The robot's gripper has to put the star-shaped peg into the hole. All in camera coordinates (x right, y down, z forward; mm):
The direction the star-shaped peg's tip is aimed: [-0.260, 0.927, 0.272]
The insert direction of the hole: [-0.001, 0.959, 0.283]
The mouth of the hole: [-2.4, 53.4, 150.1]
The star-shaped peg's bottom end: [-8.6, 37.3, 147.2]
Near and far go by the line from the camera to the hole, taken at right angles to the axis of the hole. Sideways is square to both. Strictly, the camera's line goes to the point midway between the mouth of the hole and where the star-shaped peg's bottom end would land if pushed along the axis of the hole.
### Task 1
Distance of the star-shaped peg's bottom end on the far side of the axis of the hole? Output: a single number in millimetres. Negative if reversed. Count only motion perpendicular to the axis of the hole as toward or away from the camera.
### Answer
2.0

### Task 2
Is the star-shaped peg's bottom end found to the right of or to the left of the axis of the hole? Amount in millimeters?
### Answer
left, 6.1 mm

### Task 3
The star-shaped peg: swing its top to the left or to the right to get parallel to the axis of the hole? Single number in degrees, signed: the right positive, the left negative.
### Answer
-15
